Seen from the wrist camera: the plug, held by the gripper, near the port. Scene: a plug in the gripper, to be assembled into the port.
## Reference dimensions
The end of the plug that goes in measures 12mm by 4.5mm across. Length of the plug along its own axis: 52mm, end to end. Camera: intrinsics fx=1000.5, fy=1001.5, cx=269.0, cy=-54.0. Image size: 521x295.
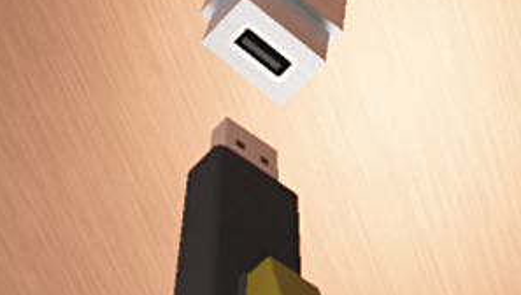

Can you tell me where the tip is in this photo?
(245, 140)
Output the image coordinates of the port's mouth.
(263, 52)
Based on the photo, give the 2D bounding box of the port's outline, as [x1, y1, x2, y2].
[231, 25, 294, 79]
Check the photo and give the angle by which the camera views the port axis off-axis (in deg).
31
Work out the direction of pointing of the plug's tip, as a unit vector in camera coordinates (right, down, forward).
[0.00, -0.44, 0.90]
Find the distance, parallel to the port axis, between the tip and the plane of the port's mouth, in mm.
31.6 mm
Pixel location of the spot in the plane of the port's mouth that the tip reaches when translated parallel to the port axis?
(267, 52)
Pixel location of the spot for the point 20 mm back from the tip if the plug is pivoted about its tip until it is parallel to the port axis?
(226, 213)
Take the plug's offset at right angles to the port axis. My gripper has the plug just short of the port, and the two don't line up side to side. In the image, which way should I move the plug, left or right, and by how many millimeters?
Left, 0.8 mm
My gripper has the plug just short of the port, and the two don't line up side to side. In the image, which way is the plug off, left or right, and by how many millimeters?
Right, 0.8 mm
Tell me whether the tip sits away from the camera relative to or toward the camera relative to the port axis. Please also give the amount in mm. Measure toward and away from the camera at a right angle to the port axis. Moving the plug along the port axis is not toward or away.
0.3 mm toward
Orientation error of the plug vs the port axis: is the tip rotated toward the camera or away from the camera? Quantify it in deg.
0 degrees
